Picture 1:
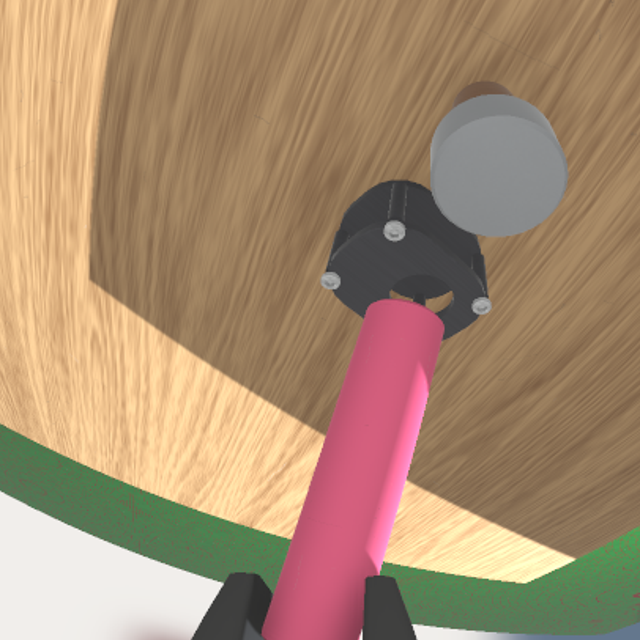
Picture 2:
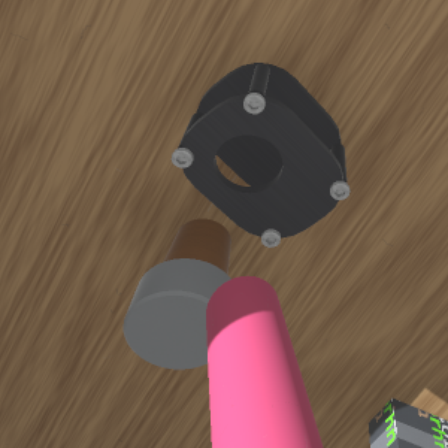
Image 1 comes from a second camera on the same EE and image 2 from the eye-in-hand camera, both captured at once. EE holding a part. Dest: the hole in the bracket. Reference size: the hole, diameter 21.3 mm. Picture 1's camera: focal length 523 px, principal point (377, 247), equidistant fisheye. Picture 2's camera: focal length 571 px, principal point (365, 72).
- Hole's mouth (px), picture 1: (421, 299)
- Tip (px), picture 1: (406, 316)
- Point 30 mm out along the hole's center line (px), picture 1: (417, 369)
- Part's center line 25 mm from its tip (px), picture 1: (379, 409)
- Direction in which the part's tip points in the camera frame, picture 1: [0.27, -0.80, 0.53]
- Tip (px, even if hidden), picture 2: (242, 308)
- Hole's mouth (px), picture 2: (248, 164)
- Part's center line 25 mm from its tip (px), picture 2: (251, 361)
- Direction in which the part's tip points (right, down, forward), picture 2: [-0.29, -0.10, 0.95]
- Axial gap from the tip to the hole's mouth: 33.7 mm
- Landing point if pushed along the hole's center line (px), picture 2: (255, 229)
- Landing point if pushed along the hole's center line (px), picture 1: (412, 237)
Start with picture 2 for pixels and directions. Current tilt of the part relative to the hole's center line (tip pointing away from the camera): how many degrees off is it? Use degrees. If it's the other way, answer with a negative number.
19
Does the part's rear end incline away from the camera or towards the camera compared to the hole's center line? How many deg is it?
19 degrees towards
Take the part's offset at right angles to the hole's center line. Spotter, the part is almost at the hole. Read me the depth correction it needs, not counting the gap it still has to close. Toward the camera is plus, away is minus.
+24.5 mm
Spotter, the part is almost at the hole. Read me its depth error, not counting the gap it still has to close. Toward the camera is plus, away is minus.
-24.5 mm
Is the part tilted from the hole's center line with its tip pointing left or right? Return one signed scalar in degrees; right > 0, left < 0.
-9
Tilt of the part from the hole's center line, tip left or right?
Left
